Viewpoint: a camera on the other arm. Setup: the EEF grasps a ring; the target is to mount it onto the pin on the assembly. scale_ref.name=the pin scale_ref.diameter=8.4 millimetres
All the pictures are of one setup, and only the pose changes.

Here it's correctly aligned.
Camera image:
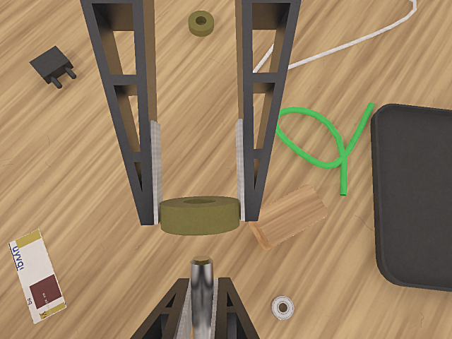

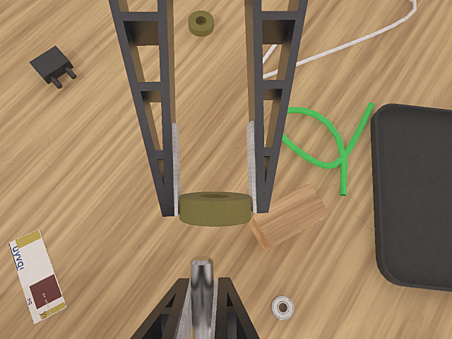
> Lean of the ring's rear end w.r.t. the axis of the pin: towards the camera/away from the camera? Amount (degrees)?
0°
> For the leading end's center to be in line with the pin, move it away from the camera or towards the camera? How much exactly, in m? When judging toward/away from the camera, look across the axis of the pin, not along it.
0.0114 m towards
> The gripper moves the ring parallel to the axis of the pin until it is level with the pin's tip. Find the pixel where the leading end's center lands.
[216, 248]
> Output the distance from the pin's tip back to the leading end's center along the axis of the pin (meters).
0.0119

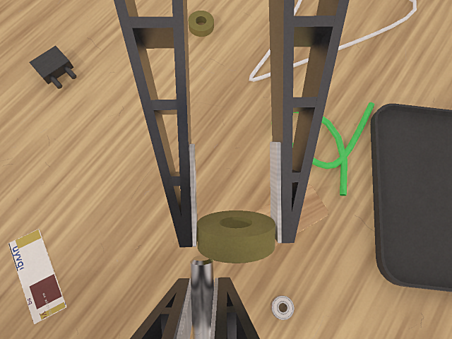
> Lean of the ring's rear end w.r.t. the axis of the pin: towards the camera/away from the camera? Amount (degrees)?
8° towards
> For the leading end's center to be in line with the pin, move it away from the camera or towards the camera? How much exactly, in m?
0.0012 m towards
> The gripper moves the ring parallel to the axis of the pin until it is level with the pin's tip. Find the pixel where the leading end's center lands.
[236, 255]
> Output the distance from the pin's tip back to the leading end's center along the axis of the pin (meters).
0.0037

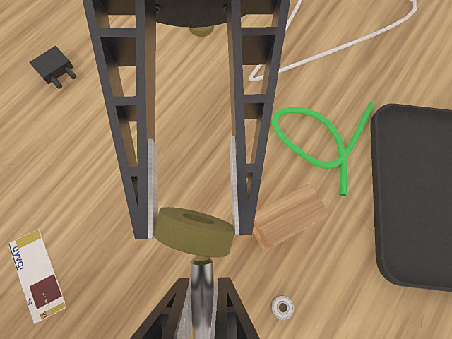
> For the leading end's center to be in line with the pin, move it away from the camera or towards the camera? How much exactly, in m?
0.0005 m towards
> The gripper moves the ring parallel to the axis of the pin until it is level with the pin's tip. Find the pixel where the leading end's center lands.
[192, 258]
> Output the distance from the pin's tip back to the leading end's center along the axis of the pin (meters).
0.0057

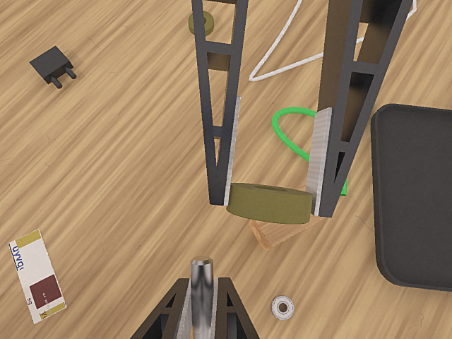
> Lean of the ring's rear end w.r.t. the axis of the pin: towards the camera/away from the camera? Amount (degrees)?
1° away
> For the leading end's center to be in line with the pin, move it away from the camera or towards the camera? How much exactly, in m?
0.0059 m away
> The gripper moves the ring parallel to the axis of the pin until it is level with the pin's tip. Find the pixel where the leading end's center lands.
[268, 262]
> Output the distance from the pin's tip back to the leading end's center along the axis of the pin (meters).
0.0163

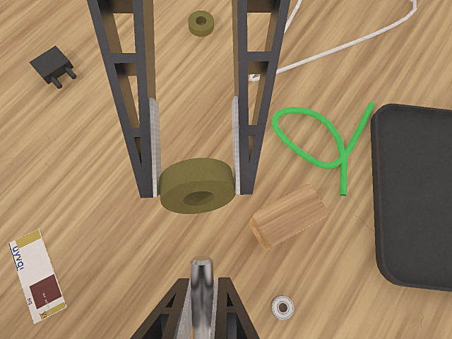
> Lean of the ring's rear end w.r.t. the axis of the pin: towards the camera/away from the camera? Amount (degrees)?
33° away
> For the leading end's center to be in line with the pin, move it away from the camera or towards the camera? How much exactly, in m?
0.0050 m towards
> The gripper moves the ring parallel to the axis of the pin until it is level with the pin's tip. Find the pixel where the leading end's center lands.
[200, 253]
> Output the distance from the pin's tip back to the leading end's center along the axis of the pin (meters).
0.0209

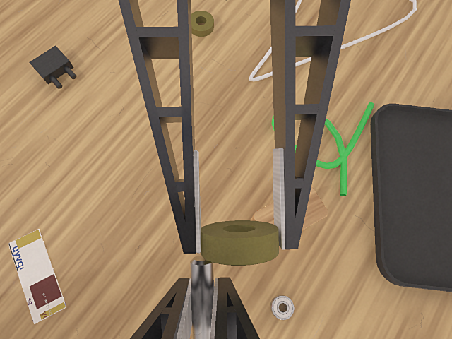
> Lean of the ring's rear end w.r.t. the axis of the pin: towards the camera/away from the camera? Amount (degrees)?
0°
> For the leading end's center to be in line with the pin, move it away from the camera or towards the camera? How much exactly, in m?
0.0008 m towards
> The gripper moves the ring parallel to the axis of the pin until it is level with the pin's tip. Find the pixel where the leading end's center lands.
[239, 256]
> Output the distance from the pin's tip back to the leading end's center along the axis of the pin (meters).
0.0012
